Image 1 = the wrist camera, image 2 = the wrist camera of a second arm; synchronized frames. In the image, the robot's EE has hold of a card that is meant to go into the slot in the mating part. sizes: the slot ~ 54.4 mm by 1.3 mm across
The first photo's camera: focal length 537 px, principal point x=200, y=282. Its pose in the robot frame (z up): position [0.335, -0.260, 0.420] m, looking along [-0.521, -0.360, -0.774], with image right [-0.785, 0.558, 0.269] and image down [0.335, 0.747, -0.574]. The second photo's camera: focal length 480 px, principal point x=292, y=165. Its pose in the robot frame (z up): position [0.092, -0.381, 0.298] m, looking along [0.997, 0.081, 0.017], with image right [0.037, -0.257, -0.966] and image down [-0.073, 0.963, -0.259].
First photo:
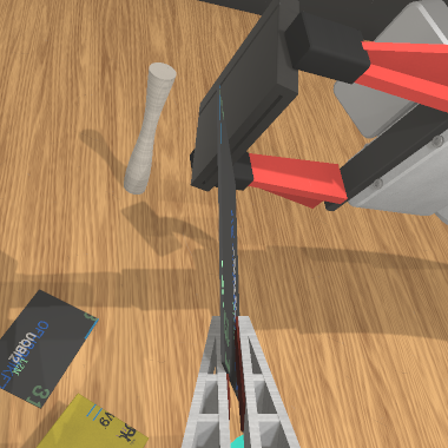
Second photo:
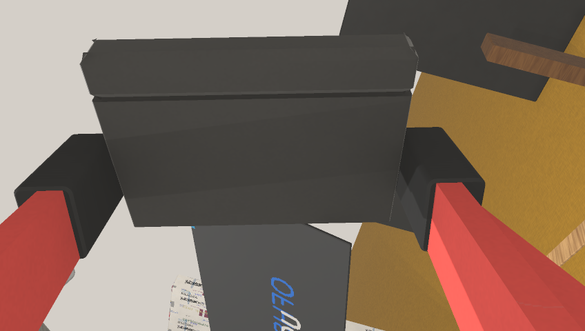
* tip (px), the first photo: x=227, y=141
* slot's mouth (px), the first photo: x=237, y=145
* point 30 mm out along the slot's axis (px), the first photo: x=232, y=216
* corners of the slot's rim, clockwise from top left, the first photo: x=277, y=96, x=281, y=98, x=205, y=183, x=202, y=182
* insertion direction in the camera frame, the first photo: [0.08, -0.89, 0.44]
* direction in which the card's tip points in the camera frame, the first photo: [0.00, -0.92, 0.40]
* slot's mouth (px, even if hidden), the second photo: x=262, y=211
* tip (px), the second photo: x=257, y=202
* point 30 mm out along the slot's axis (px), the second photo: x=268, y=284
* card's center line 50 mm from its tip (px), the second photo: x=266, y=324
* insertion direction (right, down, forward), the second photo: [-0.01, -0.76, -0.65]
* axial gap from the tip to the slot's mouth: 1.7 mm
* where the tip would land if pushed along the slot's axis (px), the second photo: x=257, y=197
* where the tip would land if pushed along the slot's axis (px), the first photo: x=227, y=137
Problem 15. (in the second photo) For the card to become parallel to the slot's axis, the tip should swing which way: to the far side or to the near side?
near side
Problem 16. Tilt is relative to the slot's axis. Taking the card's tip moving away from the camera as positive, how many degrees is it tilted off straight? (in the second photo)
6°
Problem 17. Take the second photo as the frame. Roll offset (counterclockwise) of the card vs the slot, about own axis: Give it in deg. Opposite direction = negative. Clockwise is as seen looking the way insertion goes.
35
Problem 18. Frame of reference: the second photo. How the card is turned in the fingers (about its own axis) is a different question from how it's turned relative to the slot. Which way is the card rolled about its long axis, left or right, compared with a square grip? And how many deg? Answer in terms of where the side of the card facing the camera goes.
left, 9°
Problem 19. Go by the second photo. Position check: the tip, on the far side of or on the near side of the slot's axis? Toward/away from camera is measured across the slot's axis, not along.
far side
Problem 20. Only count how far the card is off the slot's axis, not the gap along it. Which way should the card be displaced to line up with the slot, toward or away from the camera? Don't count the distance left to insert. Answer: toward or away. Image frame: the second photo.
toward
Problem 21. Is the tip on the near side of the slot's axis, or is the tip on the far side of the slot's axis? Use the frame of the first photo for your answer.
near side
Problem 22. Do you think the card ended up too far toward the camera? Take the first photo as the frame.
Yes
